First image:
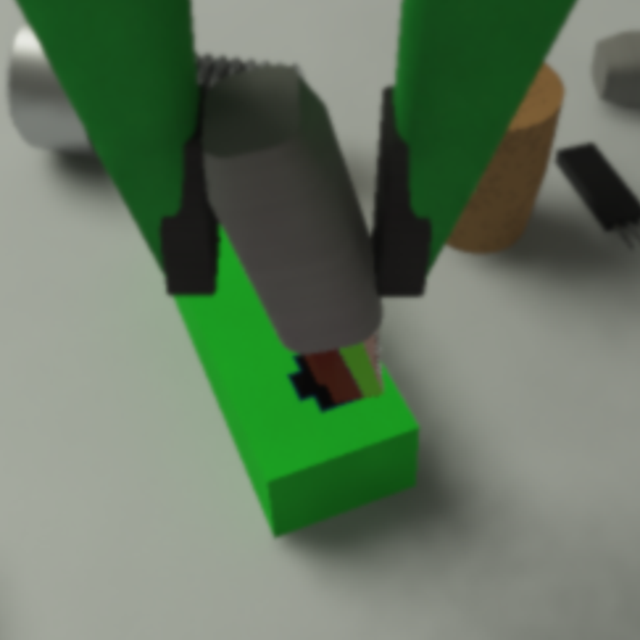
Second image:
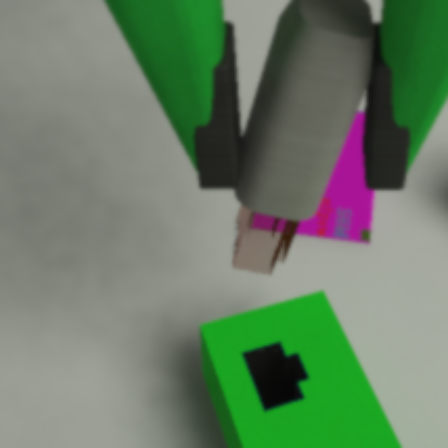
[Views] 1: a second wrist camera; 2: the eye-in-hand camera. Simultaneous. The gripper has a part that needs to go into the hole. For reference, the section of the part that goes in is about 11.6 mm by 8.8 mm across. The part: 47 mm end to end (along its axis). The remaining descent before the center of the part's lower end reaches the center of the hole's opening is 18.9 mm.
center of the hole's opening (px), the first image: (328, 376)
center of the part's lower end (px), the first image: (357, 364)
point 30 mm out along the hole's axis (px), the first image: (322, 240)
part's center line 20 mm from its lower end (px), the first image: (319, 273)
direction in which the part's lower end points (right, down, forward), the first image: [0.27, 0.61, 0.75]
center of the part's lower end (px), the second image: (252, 247)
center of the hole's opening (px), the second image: (272, 375)
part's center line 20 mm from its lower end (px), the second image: (283, 159)
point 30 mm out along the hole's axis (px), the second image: (277, 266)
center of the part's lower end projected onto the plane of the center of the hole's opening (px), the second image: (251, 313)
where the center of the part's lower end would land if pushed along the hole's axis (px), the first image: (358, 443)
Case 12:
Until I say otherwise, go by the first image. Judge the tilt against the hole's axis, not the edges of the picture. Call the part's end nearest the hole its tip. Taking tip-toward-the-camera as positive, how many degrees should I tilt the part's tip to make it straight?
4 degrees
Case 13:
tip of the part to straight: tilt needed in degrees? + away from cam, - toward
-4°
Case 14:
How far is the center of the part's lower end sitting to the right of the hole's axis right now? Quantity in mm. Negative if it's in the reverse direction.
+4.4
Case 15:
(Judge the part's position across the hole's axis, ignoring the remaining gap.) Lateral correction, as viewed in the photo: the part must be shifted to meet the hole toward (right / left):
Left
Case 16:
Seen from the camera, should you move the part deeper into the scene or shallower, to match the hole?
Deeper
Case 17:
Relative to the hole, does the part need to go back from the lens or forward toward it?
Back from the lens, 13.0 mm.
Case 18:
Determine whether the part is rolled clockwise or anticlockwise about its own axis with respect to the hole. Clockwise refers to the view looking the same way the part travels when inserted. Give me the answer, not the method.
clockwise
